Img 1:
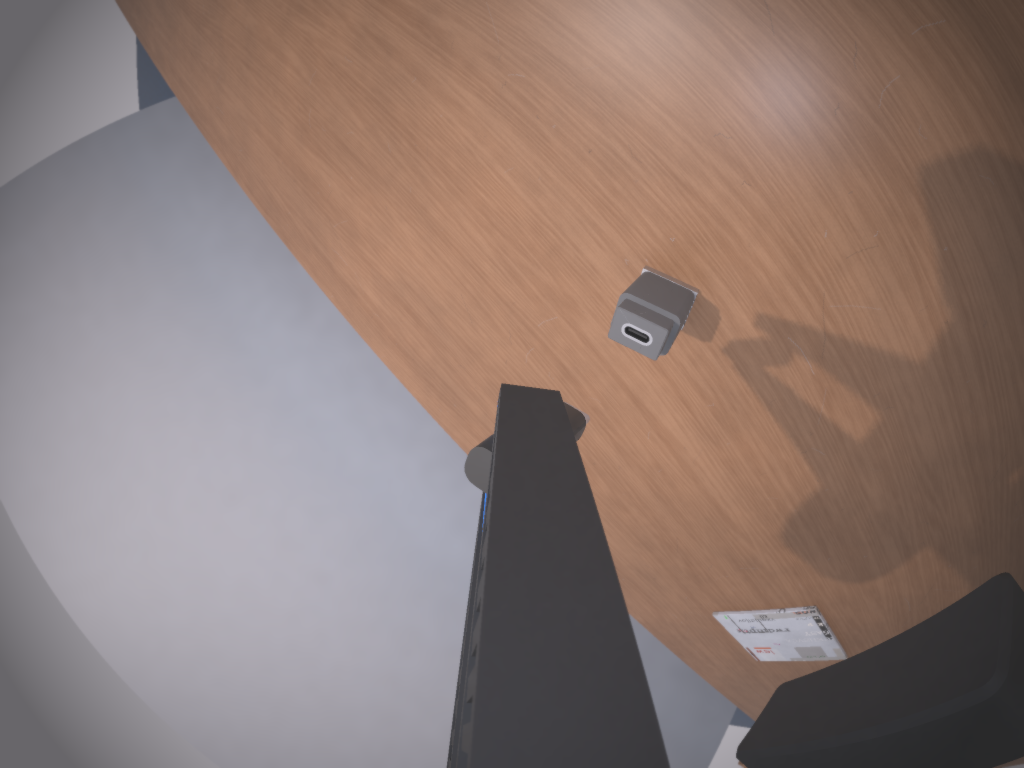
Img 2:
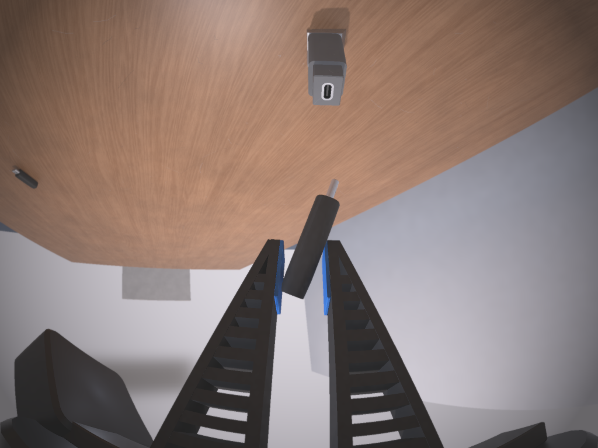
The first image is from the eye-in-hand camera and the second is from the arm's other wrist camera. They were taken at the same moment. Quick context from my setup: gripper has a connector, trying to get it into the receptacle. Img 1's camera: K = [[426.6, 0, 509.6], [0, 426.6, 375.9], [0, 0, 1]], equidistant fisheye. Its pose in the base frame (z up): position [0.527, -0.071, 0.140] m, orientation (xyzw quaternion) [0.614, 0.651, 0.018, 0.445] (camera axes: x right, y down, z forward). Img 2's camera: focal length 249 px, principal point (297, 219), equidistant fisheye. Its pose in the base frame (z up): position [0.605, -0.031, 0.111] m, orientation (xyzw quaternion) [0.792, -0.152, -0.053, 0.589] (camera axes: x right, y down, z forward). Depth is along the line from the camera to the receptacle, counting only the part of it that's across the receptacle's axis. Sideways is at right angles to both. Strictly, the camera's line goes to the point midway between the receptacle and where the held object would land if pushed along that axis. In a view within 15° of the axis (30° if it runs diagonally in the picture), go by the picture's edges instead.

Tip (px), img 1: (575, 412)
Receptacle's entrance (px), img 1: (636, 334)
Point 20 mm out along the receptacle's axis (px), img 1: (614, 363)
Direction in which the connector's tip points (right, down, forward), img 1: [0.48, -0.19, 0.86]
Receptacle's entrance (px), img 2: (327, 91)
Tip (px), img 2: (334, 184)
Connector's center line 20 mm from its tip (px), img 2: (314, 237)
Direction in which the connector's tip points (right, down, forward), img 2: [0.37, -0.90, 0.24]
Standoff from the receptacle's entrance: 44 mm
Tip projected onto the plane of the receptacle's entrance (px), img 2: (329, 92)
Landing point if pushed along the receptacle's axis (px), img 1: (634, 335)
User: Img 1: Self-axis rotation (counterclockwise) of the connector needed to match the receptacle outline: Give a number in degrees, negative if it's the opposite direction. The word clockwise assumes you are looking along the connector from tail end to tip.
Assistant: 1
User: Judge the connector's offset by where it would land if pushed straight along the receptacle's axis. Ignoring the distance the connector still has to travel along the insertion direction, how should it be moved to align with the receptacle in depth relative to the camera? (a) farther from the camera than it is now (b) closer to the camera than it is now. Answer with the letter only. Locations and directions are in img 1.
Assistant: b
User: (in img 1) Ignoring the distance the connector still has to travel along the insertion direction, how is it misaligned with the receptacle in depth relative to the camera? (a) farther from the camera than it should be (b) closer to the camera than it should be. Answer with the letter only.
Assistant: a
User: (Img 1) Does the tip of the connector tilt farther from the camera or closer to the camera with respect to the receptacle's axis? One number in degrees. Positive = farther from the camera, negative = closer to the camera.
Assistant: 20
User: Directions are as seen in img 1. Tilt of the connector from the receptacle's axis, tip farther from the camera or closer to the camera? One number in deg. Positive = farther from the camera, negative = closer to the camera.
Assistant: 20
